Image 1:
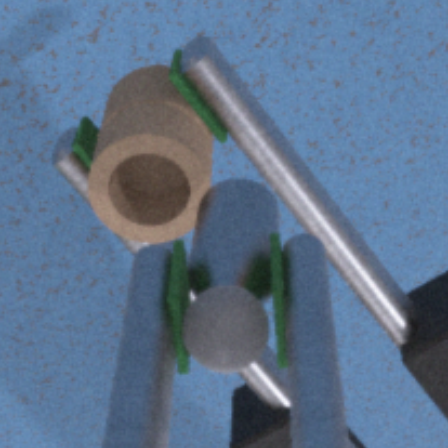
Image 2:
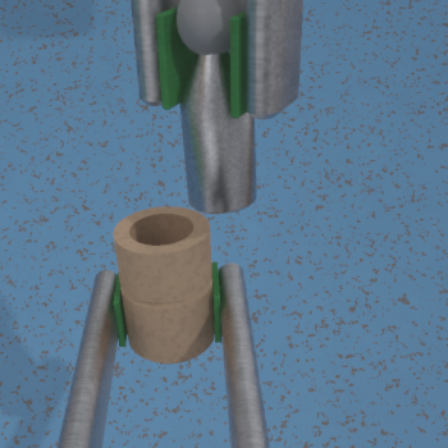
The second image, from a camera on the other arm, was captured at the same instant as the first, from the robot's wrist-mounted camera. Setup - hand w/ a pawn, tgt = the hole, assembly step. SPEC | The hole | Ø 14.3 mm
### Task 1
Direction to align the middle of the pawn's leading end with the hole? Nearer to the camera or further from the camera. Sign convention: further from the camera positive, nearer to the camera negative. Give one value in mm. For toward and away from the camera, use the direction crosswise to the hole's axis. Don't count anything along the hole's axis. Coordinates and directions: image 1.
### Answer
2.5
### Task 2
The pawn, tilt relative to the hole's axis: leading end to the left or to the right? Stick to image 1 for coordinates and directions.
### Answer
Right
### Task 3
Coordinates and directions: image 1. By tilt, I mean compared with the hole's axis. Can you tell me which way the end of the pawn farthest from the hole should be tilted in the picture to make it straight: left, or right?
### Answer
Right
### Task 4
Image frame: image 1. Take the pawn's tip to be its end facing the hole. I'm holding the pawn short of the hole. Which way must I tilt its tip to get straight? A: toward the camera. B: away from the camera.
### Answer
A
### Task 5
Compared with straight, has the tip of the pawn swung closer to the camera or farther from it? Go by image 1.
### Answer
farther
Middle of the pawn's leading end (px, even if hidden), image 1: (239, 213)
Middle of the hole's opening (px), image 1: (149, 190)
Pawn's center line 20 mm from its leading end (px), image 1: (231, 277)
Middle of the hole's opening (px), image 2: (161, 228)
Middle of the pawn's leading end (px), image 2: (222, 200)
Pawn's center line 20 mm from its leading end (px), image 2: (216, 98)
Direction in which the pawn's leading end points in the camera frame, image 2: [0.12, 0.83, 0.54]
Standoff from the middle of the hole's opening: 10.0 mm
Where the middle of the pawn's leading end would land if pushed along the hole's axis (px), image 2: (223, 244)
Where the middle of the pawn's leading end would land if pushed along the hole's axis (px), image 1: (239, 184)
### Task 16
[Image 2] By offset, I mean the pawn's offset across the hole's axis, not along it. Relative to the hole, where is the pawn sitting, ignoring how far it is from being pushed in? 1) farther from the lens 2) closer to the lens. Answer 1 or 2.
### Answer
2
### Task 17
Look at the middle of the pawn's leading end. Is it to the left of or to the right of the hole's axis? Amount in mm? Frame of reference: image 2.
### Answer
Right, 13.1 mm
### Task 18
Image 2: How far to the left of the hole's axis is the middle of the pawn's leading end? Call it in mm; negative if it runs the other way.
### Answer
-13.1
